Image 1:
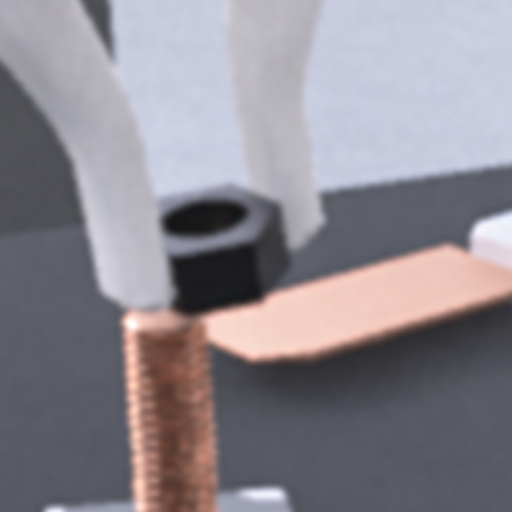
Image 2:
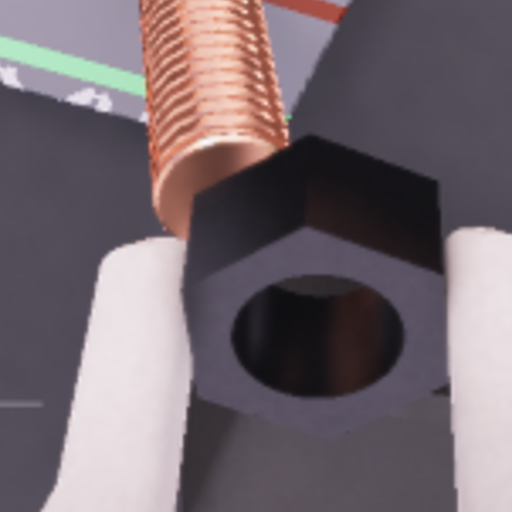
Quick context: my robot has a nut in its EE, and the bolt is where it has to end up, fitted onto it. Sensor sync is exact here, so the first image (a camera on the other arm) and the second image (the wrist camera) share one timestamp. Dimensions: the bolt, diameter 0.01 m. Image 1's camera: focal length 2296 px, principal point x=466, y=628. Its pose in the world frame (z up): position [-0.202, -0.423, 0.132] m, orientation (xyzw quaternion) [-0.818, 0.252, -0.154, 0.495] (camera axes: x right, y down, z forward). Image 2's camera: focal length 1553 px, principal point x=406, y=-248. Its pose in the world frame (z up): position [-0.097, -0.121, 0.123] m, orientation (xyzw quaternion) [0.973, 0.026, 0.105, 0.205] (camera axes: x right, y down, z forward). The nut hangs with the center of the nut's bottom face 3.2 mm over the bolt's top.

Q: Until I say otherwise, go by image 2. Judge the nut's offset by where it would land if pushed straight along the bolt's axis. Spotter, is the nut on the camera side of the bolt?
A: No
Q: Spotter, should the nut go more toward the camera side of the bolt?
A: Yes
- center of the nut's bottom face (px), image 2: x=321, y=237
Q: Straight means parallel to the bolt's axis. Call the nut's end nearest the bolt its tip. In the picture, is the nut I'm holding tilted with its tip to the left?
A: No
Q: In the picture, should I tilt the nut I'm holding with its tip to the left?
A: Yes
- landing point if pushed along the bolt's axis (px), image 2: x=314, y=205
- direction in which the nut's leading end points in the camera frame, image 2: [-0.02, -0.46, 0.89]
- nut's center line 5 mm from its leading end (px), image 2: x=319, y=294
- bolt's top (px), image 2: x=226, y=195
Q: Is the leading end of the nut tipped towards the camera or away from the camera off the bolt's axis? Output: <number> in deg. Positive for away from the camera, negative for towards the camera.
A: -2
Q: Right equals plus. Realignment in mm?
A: -5.8 mm
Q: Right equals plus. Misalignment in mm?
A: 5.8 mm
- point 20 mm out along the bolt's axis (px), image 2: x=258, y=430
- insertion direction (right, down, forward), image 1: [0.00, 0.89, 0.46]
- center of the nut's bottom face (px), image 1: x=215, y=283
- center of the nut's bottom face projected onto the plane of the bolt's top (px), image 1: x=216, y=308
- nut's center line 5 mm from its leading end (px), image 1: x=208, y=245
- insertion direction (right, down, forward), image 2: [-0.19, -0.40, 0.89]
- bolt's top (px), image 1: x=165, y=315
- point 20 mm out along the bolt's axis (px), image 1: x=155, y=148
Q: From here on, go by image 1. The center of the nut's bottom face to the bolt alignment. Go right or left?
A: left
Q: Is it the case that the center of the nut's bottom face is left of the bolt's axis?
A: no
